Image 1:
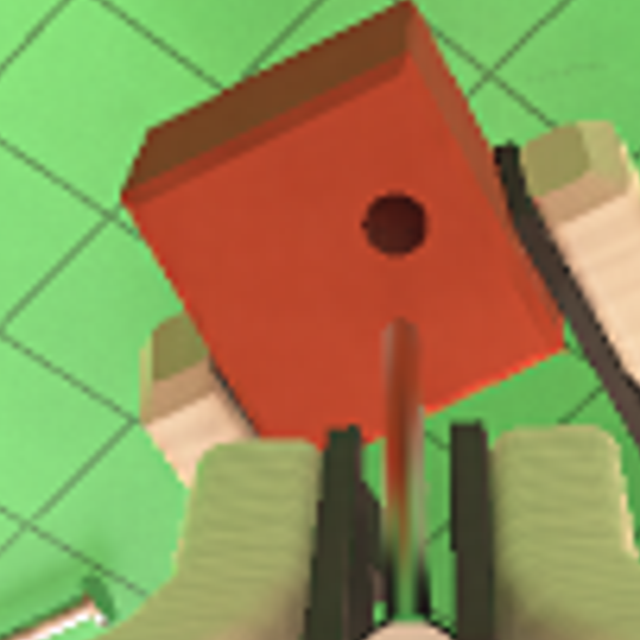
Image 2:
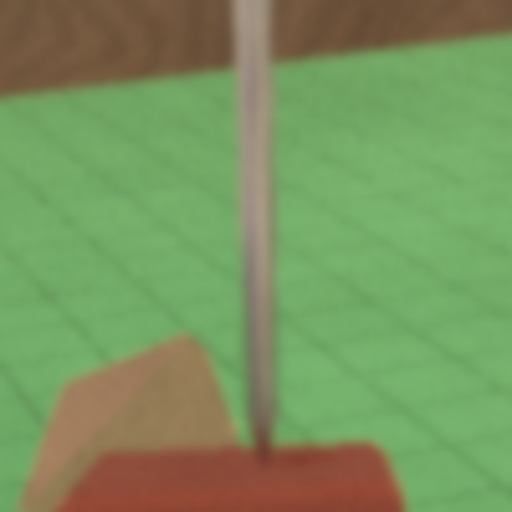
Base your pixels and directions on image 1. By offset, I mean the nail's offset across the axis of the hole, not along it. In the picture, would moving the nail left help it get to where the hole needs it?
Yes

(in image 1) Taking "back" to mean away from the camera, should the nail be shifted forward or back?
forward
